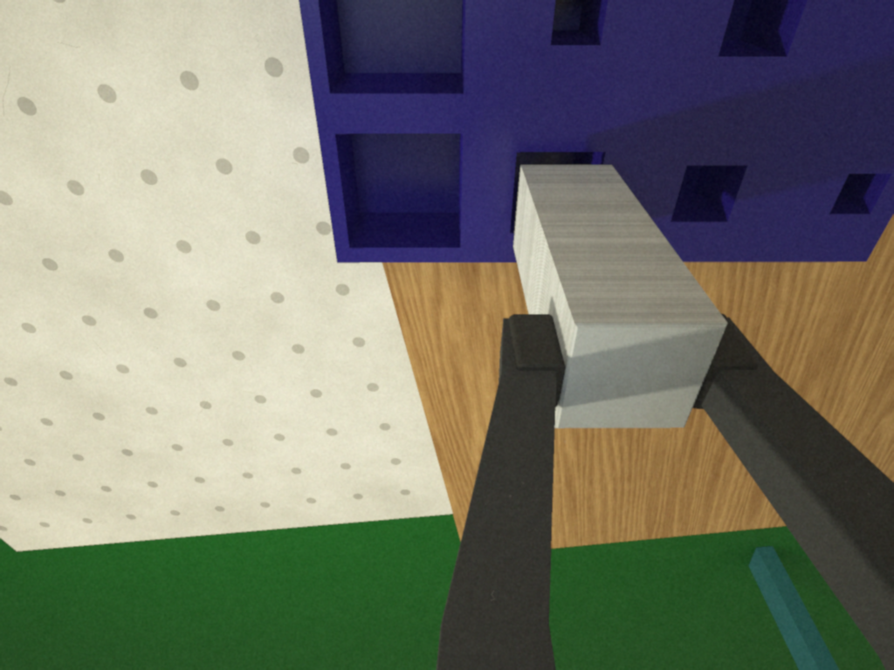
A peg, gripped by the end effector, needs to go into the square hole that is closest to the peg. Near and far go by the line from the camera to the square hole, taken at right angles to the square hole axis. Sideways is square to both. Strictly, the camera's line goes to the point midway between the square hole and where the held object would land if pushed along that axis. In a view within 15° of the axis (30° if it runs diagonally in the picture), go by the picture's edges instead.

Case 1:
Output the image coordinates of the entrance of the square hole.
[555, 194]
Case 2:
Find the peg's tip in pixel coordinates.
[559, 207]
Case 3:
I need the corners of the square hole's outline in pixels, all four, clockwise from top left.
[516, 152], [605, 151], [590, 233], [509, 233]
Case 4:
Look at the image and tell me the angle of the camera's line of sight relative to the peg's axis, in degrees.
26.7 deg
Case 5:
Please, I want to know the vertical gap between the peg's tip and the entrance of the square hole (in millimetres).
10 mm
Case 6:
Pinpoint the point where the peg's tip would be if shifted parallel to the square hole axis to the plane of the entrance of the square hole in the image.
[554, 195]
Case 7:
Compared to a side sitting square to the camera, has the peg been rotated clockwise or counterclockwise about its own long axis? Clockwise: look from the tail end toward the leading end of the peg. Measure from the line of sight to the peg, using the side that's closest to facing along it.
clockwise
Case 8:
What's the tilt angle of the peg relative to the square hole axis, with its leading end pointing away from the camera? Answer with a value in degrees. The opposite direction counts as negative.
0.0
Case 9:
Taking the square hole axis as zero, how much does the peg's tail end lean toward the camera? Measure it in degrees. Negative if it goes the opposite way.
0.0
